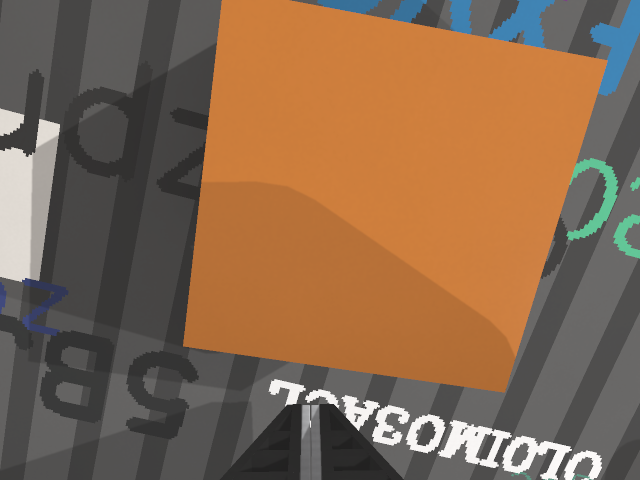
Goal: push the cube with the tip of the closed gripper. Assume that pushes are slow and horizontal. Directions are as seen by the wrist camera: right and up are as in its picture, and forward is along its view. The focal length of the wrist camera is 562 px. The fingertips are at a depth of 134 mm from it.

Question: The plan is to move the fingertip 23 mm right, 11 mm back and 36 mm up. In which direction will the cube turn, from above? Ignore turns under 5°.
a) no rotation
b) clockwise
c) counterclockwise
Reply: c

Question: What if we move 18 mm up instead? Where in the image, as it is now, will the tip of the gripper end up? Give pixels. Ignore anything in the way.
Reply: (310, 352)
